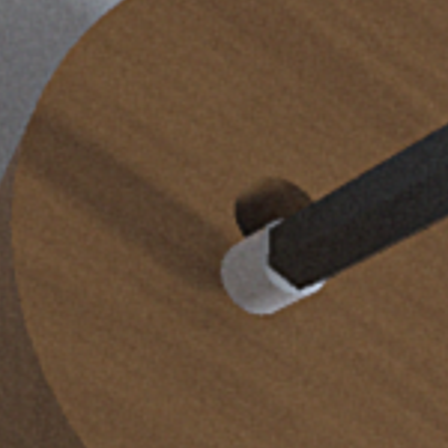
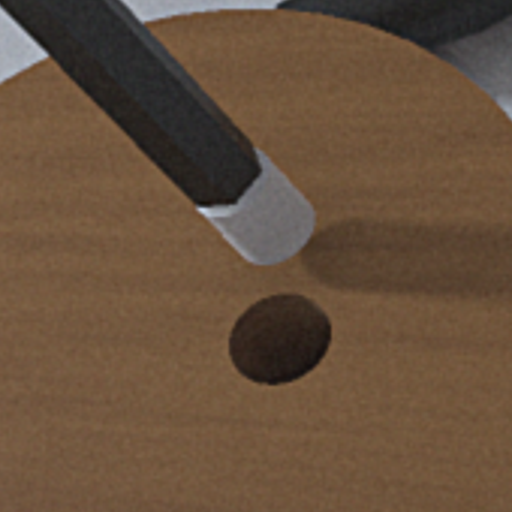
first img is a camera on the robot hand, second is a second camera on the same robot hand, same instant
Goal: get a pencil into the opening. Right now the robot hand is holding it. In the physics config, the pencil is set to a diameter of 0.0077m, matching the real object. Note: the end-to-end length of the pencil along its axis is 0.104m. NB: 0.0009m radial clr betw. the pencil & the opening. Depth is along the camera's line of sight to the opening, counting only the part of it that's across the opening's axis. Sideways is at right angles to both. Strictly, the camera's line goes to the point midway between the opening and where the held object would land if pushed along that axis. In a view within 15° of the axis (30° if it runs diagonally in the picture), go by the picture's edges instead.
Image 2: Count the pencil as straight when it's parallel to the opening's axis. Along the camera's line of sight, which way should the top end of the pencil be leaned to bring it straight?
Toward the camera
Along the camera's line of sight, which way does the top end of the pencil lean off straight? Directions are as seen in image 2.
Away from the camera
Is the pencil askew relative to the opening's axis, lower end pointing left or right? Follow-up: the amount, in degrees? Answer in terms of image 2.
right, 7°
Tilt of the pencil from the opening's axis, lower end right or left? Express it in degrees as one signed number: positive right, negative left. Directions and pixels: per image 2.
7
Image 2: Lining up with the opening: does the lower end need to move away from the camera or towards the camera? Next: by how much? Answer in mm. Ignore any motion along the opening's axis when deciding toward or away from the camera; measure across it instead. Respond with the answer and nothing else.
towards, 8 mm
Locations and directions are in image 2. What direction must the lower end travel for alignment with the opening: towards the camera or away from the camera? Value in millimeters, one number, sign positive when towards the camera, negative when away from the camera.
8
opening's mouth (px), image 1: x=278, y=218
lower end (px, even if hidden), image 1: x=252, y=280
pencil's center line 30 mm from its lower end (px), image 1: x=400, y=198
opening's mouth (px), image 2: x=279, y=338
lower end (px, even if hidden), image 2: x=282, y=235
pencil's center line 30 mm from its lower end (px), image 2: x=107, y=50
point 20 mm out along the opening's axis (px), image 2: x=201, y=229
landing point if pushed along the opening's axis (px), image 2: x=290, y=248
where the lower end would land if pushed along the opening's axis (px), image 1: x=244, y=289
